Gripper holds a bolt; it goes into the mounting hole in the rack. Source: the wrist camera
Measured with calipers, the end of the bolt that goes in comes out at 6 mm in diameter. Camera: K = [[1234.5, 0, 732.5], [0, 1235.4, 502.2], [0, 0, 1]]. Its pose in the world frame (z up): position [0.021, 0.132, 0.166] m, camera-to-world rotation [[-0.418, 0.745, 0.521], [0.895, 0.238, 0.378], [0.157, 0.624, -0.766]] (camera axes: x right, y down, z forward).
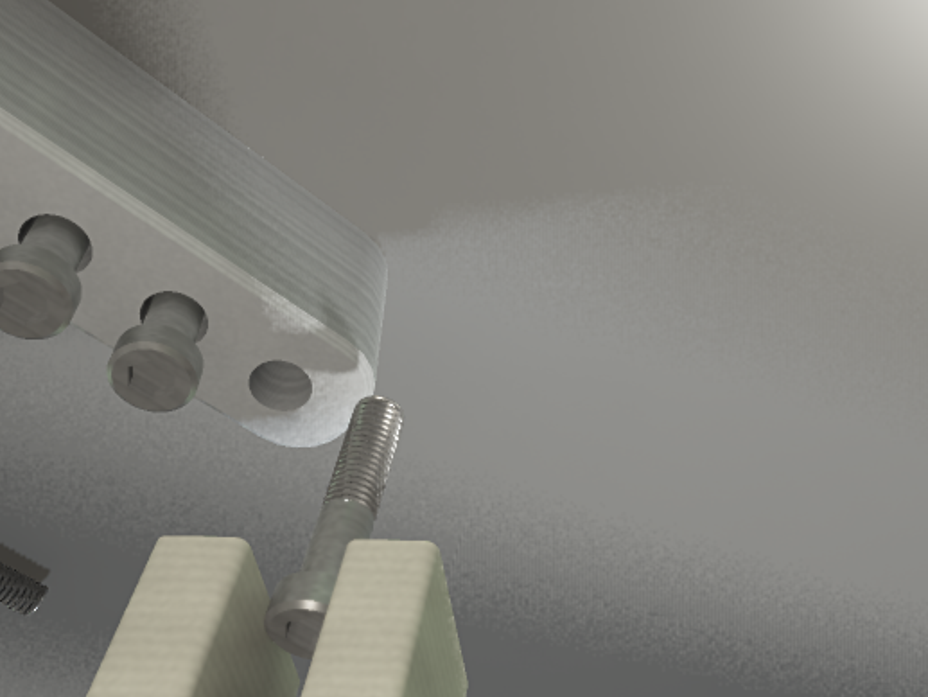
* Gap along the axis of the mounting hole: 10 mm
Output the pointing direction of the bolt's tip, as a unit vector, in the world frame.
[-0.16, 0.10, -0.98]
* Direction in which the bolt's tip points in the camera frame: [0.00, -0.71, 0.71]
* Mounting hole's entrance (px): (280, 386)
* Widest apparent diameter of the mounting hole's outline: 65 px
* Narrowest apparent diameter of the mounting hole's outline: 50 px
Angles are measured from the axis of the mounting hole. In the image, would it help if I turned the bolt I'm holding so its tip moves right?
No
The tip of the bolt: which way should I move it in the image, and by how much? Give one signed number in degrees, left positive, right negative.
7°
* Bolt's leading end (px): (380, 413)
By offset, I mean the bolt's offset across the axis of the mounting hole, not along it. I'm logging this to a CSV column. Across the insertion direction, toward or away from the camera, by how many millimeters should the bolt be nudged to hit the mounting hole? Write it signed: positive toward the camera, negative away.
-6
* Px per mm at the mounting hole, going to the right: 8.6
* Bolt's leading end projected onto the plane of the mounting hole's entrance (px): (385, 365)
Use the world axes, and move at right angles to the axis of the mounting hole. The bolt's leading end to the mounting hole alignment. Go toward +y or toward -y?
-y
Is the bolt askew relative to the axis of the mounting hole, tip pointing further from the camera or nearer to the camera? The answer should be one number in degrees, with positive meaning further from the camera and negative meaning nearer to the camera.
-9
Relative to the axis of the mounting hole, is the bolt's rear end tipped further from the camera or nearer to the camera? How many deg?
9° further
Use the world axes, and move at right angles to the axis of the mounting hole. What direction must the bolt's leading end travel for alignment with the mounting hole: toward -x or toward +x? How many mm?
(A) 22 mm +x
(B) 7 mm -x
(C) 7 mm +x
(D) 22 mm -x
C
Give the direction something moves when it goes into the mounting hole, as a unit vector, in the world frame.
[0.00, 0.00, -1.00]
